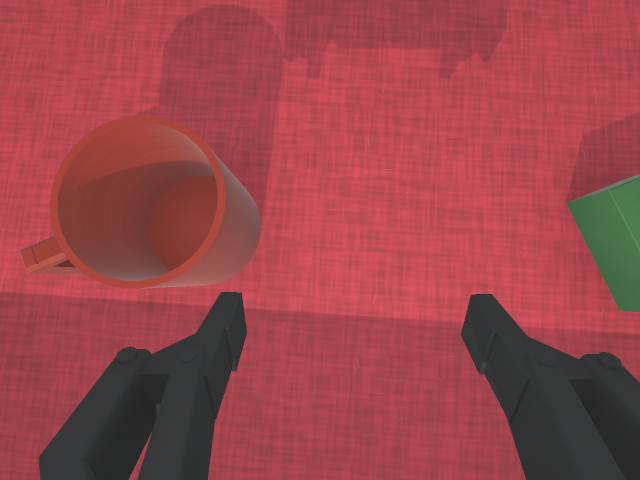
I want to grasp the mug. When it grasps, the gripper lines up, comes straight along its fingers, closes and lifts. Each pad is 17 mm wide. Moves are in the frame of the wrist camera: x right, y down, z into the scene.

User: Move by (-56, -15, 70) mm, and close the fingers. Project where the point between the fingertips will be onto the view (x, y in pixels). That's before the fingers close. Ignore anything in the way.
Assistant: (237, 256)

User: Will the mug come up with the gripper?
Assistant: No
